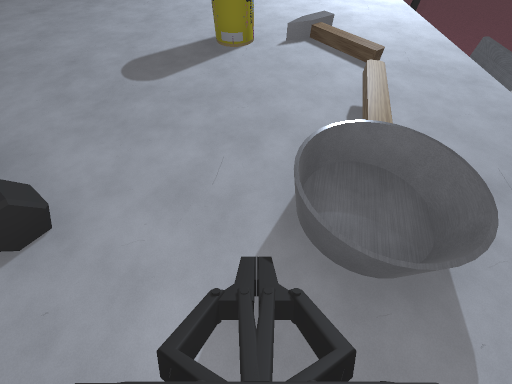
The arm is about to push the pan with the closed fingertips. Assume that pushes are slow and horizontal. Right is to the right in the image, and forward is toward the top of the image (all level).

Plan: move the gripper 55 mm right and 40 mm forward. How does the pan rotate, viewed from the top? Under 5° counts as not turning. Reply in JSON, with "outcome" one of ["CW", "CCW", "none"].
{"outcome": "none"}

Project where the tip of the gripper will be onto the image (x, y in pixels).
(323, 215)
